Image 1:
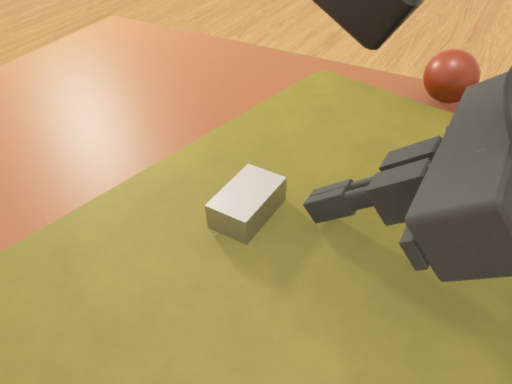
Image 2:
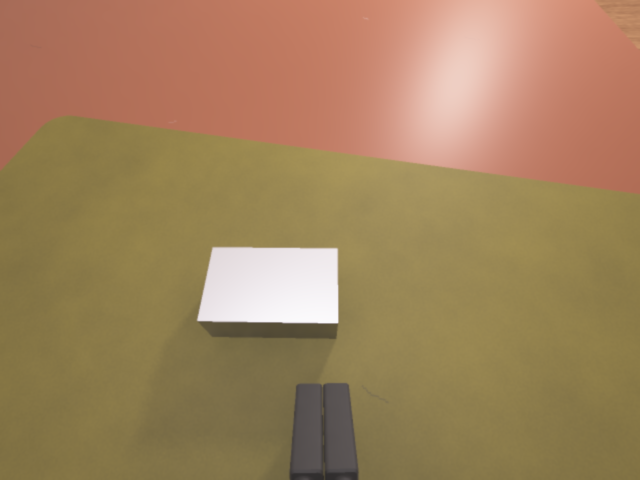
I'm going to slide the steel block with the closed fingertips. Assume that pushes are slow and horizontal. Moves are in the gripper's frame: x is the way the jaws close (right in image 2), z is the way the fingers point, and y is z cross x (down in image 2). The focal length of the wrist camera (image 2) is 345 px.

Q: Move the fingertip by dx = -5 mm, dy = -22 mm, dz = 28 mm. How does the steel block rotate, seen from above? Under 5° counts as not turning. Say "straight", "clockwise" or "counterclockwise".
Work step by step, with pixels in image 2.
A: The push goes from (322, 401) to (308, 295).
In image 2, it goes mostly up.
The center of mass is at (274, 293).
The push's line passes right of the center of mass.
Pushing up, right of the center of mass, turns it counterclockwise.
Answer: counterclockwise
